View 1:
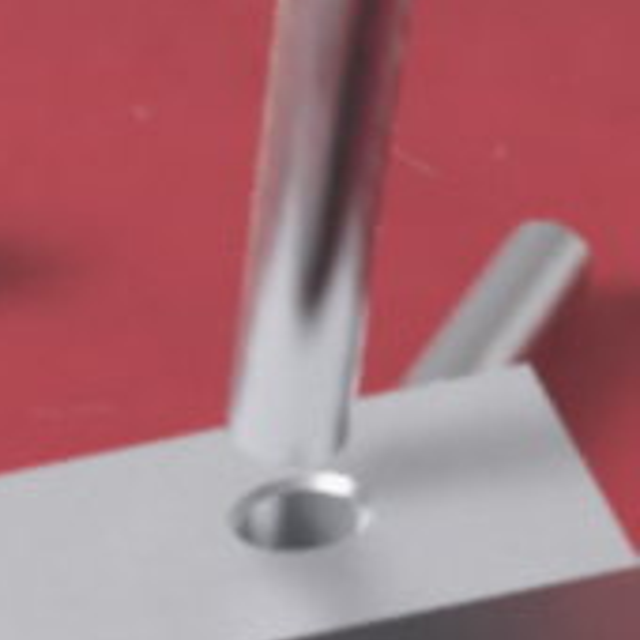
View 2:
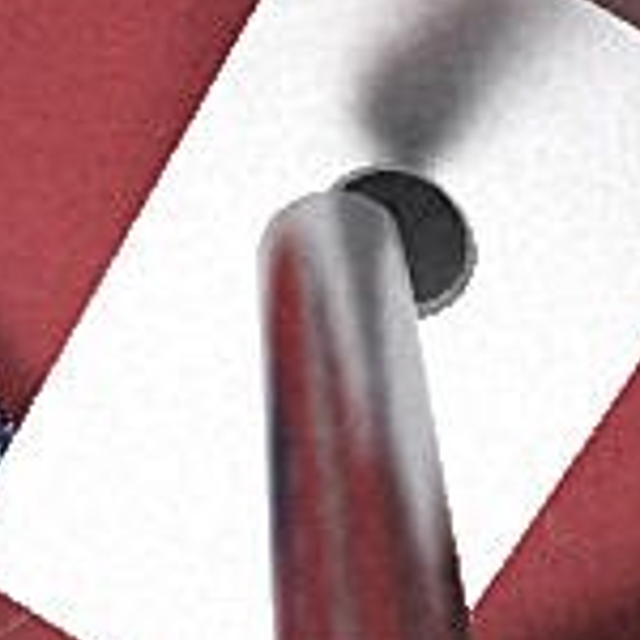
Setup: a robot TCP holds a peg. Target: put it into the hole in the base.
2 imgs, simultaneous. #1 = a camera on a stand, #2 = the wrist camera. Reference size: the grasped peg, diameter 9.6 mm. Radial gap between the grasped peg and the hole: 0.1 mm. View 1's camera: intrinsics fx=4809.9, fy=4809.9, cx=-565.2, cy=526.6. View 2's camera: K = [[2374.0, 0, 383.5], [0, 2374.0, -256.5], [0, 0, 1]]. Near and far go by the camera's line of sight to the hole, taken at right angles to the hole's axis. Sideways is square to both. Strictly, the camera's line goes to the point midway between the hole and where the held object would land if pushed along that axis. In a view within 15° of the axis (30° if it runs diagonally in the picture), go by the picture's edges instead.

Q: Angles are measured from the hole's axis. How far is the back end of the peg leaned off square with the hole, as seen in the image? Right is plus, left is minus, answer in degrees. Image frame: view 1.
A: 11°

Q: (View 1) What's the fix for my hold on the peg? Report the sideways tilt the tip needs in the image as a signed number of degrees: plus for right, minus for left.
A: 11°

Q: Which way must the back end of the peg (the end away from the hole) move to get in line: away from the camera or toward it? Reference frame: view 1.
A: Away from the camera

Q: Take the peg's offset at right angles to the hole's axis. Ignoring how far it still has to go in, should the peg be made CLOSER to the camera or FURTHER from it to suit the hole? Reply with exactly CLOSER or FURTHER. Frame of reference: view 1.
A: CLOSER

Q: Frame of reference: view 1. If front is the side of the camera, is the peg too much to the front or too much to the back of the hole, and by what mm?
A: Too much to the back, 3.4 mm.
